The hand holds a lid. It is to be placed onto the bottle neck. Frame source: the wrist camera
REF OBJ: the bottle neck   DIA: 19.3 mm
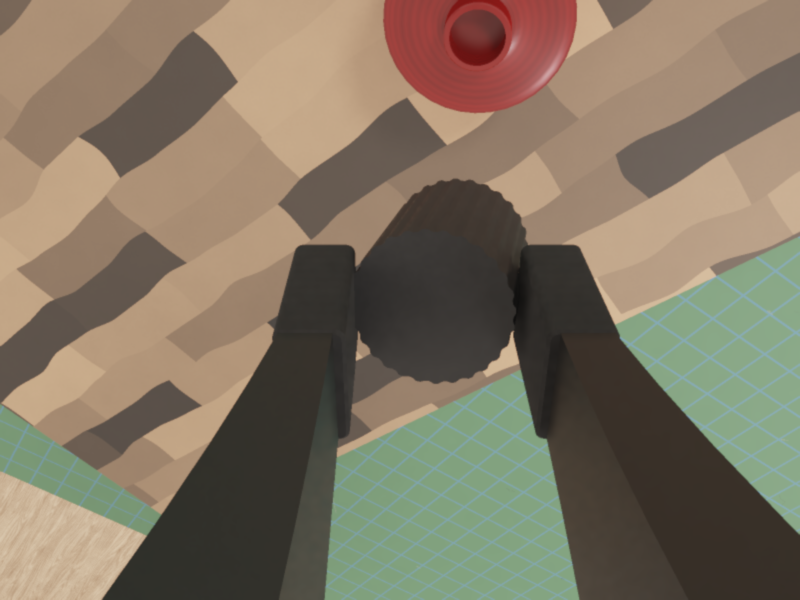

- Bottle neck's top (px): [477, 38]
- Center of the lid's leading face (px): [458, 245]
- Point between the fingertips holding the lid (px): [436, 294]
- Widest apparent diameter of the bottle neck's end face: 70 px
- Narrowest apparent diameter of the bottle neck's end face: 68 px
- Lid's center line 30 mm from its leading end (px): [431, 307]
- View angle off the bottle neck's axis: 19°
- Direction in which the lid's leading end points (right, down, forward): [0.21, -0.39, 0.89]
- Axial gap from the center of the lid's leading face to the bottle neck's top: 88.6 mm
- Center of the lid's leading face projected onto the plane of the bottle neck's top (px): [473, 72]
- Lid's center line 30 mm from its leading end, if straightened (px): [449, 348]
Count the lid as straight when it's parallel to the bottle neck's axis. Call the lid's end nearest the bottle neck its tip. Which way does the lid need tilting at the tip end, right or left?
Left
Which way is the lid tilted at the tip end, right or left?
Right
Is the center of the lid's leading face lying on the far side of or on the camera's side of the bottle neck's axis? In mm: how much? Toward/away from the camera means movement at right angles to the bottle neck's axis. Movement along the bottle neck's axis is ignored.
Far side, 9.8 mm
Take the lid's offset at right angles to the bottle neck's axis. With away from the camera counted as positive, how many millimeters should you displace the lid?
-9.8 mm
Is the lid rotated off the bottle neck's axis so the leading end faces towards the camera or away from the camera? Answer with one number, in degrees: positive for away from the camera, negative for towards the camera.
+14
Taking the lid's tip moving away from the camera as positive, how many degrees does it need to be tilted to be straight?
-14°
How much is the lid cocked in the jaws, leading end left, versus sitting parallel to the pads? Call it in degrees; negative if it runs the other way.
-12
